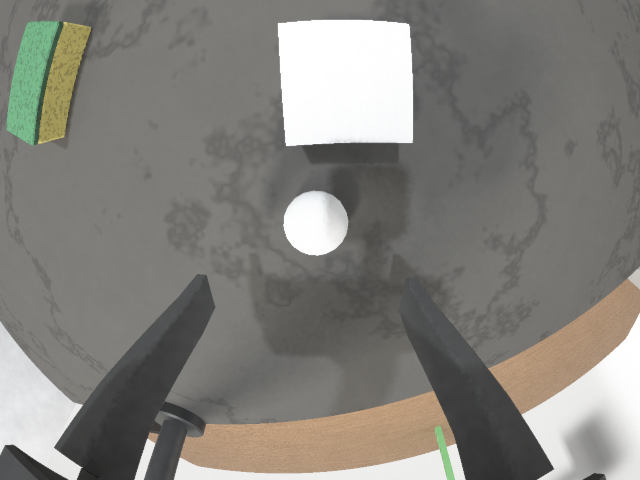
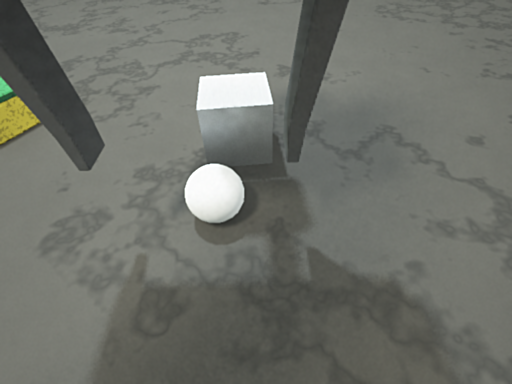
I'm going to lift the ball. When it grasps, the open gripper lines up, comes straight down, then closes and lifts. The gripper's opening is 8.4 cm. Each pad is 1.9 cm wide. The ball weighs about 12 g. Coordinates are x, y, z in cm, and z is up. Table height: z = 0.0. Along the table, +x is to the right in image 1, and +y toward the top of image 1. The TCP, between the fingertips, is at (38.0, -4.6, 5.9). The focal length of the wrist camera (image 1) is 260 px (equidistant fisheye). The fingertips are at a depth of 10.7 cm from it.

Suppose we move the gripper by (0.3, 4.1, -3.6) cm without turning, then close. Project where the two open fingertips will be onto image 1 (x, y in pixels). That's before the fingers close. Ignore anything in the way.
(228, 180) and (399, 181)

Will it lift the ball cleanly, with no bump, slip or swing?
No

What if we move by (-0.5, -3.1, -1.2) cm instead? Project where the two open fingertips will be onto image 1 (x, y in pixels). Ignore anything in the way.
(222, 322) and (377, 326)

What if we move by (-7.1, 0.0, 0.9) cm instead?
(94, 291) and (234, 309)
